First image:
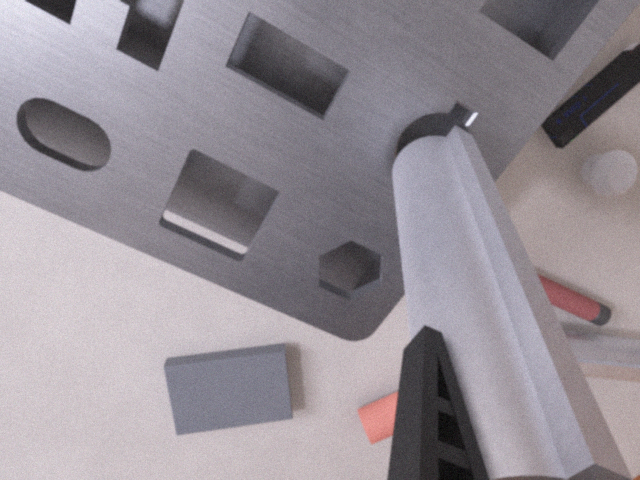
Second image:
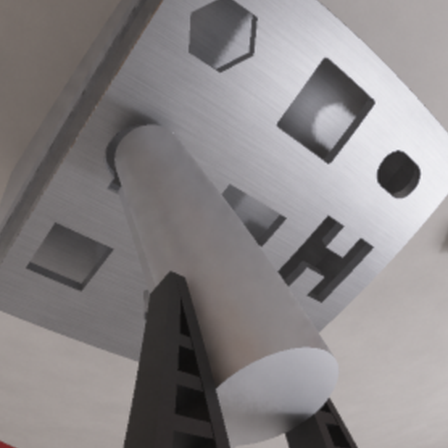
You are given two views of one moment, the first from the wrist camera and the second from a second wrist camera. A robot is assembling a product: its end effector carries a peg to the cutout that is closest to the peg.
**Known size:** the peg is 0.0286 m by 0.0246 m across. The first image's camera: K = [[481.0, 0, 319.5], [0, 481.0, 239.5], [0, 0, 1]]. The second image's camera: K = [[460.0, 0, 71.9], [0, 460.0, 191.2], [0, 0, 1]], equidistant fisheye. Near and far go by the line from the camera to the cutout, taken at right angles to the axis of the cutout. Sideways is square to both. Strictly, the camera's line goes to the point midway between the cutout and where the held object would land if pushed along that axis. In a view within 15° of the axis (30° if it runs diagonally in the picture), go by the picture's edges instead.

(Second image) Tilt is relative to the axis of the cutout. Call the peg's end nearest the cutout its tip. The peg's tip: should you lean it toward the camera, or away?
toward
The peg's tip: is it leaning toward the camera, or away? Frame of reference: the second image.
away
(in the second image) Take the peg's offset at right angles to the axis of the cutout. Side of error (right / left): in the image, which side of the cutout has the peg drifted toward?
Right
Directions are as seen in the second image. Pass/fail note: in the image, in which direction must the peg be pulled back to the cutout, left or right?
Left
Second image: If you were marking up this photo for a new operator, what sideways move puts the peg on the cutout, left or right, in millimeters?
Left, 3.3 mm
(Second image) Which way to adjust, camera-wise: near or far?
Far.
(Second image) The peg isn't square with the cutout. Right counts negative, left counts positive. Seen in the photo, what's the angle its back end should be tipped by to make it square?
5°
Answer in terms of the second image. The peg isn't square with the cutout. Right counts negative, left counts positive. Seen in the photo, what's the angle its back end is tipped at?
-5°
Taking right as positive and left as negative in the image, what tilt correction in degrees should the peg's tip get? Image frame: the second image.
5°
